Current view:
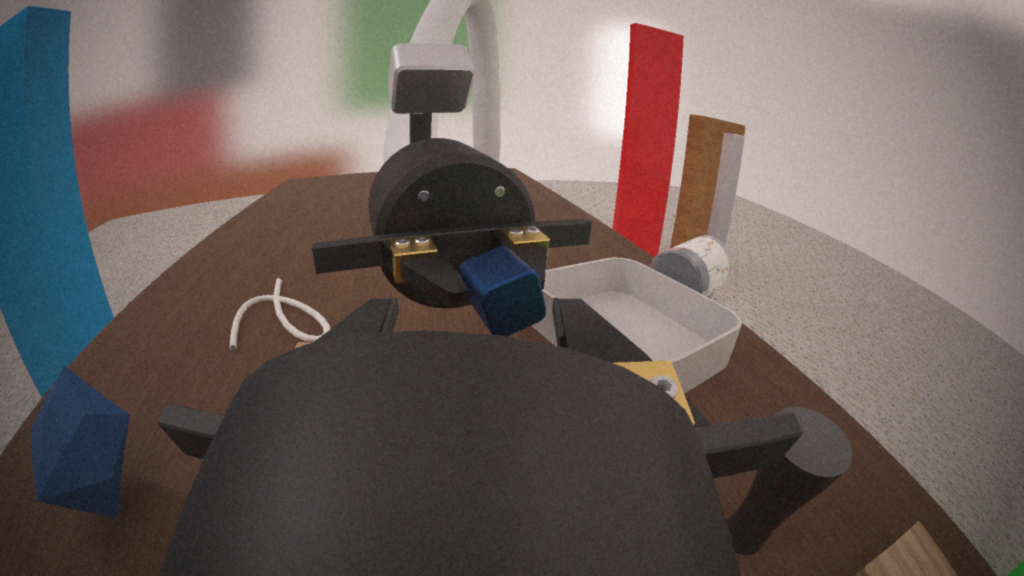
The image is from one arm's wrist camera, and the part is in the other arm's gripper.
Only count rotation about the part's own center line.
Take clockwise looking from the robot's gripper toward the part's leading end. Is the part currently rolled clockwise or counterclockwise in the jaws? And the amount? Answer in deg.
Clockwise, 18 degrees
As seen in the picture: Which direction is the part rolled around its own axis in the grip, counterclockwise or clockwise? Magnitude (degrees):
Counterclockwise, 18 degrees
